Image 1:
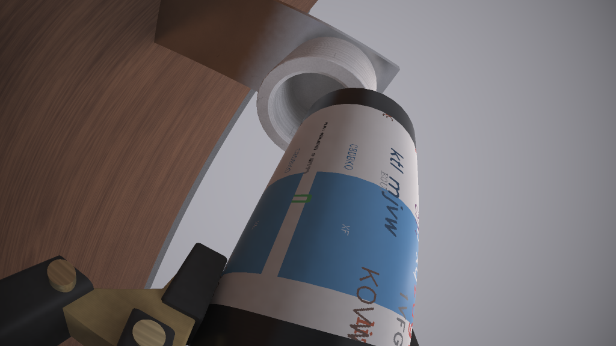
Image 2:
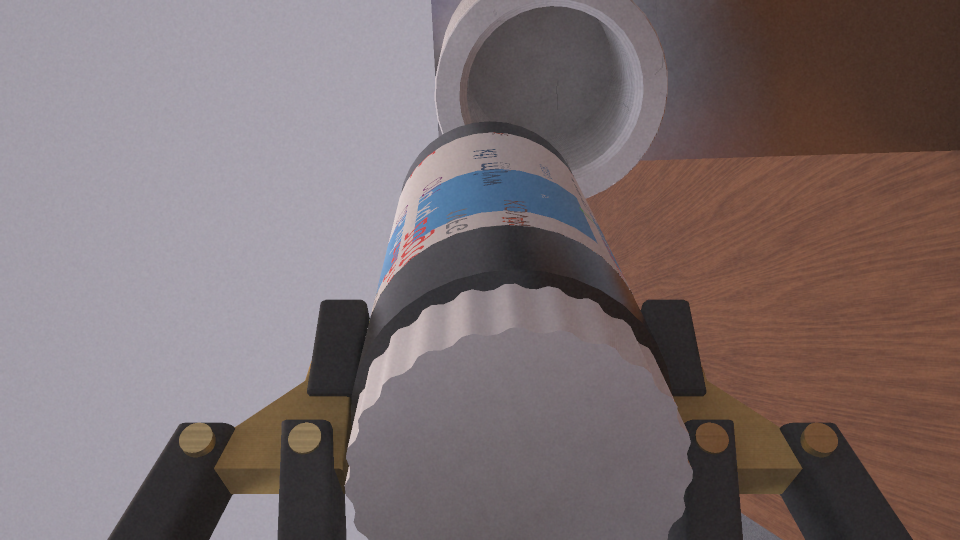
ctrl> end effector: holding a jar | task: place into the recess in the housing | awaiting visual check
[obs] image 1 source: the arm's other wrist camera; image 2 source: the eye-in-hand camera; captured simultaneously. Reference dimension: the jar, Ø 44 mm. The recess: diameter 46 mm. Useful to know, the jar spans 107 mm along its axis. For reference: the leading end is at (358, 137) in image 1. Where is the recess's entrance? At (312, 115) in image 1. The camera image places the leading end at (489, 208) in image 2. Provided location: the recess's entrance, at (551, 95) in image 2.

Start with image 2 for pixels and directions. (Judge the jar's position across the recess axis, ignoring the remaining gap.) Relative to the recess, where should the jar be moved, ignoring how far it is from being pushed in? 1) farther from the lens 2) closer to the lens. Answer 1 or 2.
2
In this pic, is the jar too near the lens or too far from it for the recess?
Too far
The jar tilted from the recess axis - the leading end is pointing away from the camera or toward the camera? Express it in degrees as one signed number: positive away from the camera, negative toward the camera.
2
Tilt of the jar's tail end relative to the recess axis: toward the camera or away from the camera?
toward
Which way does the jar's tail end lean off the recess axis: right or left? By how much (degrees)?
right, 1°
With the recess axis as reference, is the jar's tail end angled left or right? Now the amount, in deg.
right, 1°
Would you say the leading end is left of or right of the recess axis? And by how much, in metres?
left, 0.021 m
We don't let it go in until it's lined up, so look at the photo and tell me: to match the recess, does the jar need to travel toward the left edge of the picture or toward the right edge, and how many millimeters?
Toward the right edge, 21 mm
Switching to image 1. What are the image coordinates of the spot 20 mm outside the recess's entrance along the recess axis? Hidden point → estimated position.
(303, 136)
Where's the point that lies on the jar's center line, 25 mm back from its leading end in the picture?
(348, 182)
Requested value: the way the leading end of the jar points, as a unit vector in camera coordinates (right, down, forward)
[0.27, -0.67, 0.69]
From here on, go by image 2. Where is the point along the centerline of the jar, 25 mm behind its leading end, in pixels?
(493, 243)
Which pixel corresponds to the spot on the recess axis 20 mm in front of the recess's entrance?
(558, 113)
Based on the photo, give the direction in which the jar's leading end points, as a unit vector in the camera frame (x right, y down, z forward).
[-0.03, -0.38, 0.92]
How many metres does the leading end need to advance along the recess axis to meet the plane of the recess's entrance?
0.030 m
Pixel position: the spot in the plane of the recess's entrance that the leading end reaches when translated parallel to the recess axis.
(487, 170)
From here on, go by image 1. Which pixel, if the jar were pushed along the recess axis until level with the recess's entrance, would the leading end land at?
(363, 103)
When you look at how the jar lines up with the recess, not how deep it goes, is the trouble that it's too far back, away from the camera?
No
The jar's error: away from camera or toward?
Toward the camera.
